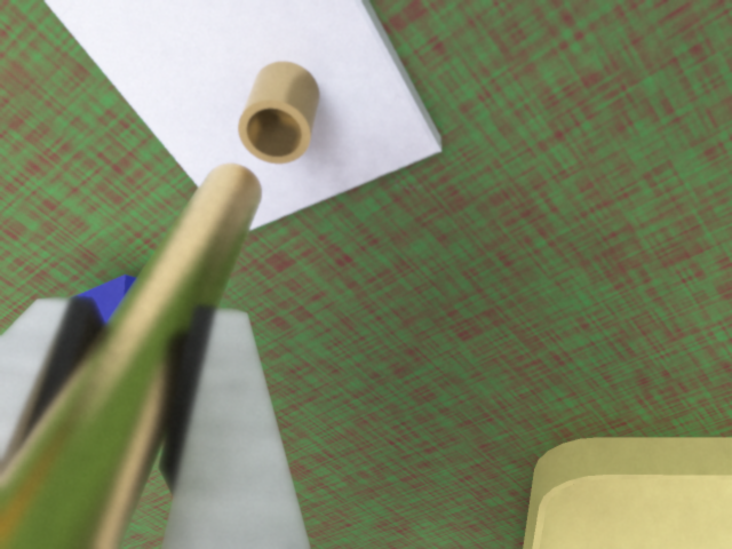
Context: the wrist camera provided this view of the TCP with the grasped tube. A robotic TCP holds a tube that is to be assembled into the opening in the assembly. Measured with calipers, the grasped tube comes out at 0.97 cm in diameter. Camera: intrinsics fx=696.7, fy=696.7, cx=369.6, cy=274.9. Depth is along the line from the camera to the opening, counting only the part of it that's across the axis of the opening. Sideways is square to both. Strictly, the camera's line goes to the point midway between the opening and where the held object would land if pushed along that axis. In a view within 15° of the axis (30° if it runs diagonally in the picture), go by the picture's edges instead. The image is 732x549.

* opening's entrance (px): (274, 133)
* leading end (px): (232, 191)
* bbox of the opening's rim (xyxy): [246, 108, 301, 156]
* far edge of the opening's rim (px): (266, 155)
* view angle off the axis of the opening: 33°
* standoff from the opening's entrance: 20.6 mm
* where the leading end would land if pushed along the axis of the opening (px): (254, 127)

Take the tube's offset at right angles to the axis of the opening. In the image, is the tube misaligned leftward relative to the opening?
Yes

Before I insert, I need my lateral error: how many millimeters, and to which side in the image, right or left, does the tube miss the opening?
3.7 mm, left

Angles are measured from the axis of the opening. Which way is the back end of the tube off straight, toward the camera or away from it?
Toward the camera, by 16°.
